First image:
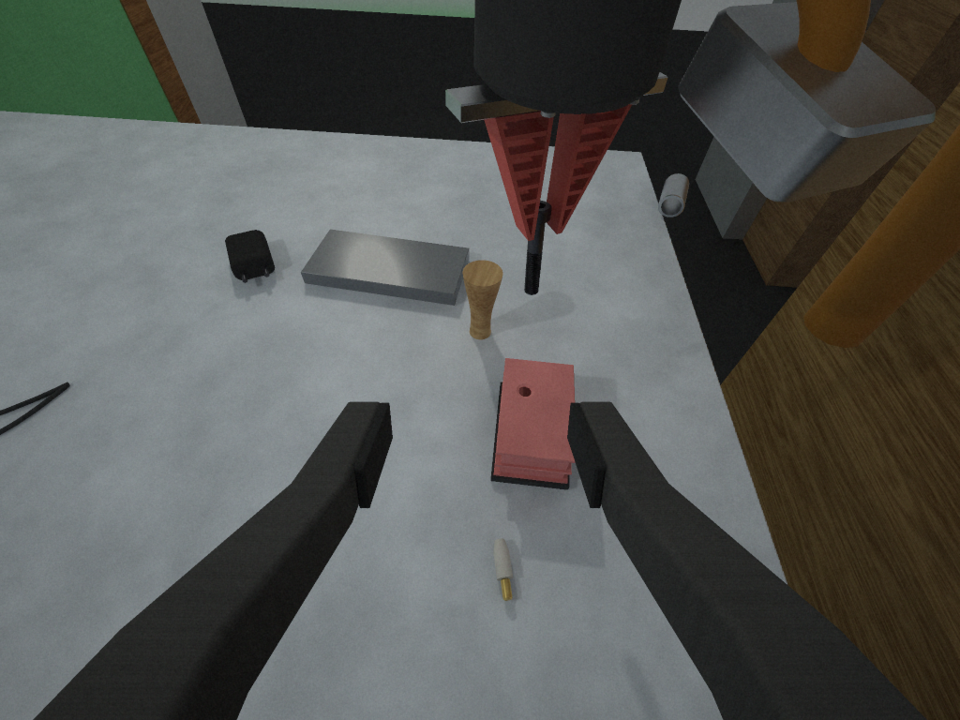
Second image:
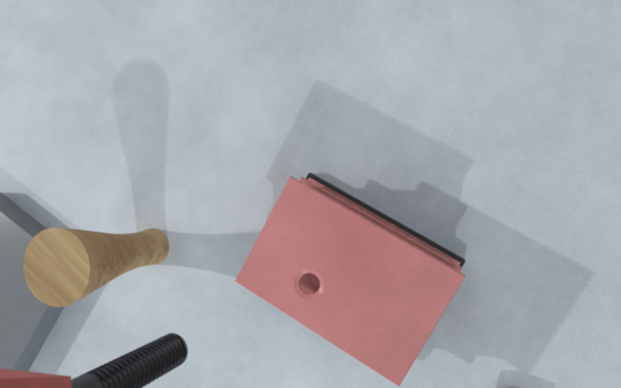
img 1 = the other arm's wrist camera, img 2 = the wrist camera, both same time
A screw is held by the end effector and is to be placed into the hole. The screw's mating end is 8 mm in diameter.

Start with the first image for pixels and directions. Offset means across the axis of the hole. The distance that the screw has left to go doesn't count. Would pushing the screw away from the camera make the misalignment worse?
Yes

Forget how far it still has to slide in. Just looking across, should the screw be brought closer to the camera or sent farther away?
closer

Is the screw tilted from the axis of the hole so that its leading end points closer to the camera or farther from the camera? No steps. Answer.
Closer

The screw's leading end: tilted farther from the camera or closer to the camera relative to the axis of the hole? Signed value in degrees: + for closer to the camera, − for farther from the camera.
5

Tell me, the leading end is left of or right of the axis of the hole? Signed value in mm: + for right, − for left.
-6.9

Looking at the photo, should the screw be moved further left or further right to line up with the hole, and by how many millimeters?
Further right, 6.9 mm

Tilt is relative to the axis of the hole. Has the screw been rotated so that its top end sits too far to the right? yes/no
no

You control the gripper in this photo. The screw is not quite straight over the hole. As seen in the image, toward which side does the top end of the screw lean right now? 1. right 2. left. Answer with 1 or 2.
2
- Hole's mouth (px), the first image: (525, 390)
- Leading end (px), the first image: (531, 291)
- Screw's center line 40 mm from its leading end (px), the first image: (537, 223)
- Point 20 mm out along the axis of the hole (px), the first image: (528, 372)
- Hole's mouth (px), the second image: (308, 284)
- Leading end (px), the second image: (174, 349)
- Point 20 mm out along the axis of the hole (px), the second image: (294, 295)
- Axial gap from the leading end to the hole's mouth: 79.3 mm
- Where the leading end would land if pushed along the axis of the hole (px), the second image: (278, 282)
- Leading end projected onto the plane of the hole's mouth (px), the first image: (517, 377)

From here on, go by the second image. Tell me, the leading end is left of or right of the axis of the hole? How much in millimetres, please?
Left, 12.2 mm
